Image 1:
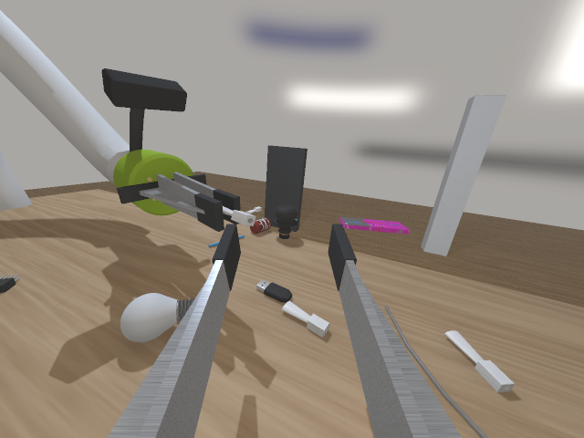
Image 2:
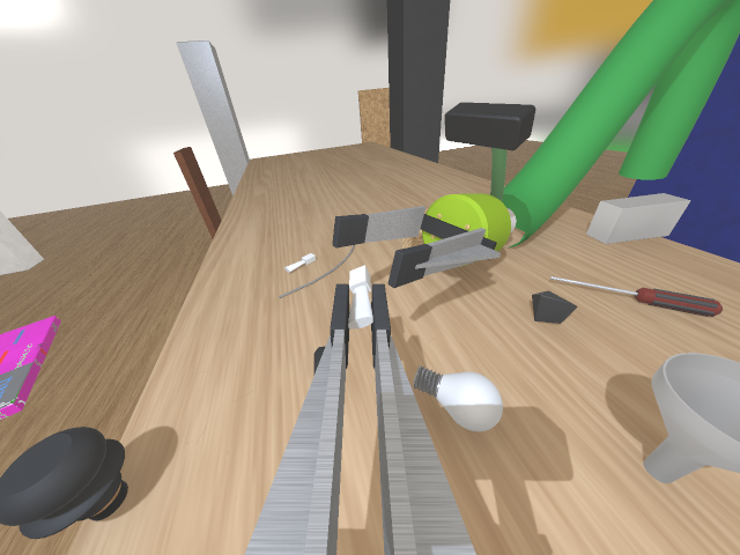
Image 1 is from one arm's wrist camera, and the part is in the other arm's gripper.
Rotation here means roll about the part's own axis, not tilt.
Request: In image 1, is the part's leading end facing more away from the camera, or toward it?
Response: Toward
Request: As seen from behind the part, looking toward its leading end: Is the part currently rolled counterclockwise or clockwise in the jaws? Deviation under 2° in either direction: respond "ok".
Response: Counterclockwise
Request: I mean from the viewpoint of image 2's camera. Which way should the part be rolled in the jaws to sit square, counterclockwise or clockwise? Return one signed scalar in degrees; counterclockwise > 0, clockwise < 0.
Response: -24.8
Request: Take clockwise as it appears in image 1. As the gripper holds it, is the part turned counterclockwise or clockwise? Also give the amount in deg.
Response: 24.8° clockwise
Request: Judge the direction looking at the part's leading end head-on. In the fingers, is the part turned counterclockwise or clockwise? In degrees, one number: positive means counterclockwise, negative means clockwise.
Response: -24.8
